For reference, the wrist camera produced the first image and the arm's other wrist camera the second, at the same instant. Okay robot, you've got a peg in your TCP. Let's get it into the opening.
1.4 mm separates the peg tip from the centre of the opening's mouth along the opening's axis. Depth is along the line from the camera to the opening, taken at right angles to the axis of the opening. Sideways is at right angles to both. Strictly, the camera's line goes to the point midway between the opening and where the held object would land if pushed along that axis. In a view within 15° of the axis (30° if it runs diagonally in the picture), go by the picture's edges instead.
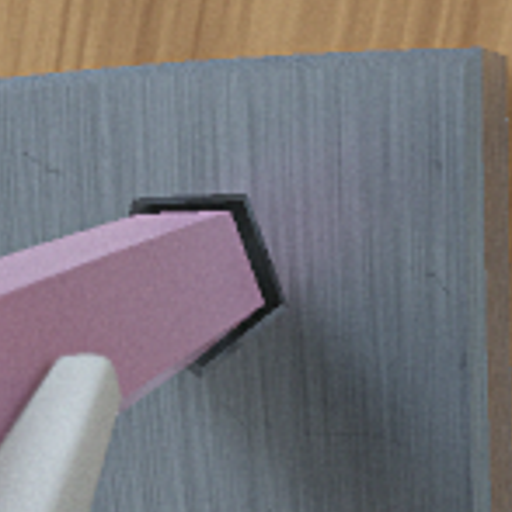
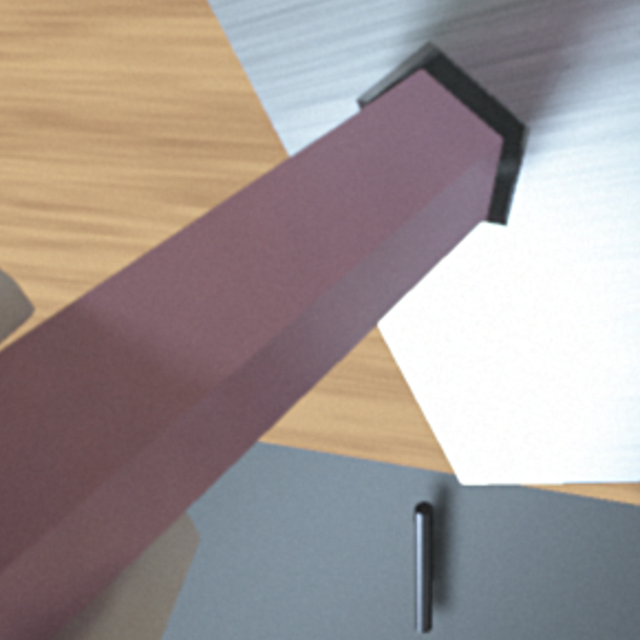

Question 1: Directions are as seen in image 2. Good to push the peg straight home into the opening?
Yes. It's lined up and straight, so guide it straight in.
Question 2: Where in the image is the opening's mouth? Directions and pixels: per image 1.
[193, 278]
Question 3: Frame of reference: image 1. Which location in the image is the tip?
[189, 278]
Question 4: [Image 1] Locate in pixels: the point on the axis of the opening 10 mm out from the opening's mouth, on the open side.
[164, 292]
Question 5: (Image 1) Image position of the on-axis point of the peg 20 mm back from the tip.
[128, 309]
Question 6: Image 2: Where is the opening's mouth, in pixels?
[445, 144]
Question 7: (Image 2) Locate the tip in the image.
[438, 149]
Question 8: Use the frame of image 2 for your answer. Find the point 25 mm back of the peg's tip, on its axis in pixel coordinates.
[321, 242]
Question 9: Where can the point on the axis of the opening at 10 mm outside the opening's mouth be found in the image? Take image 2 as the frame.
[404, 178]
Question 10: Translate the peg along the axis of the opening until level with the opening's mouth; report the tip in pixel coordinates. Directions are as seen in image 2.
[444, 144]
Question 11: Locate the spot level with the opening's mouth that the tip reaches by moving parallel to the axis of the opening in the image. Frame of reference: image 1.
[193, 276]
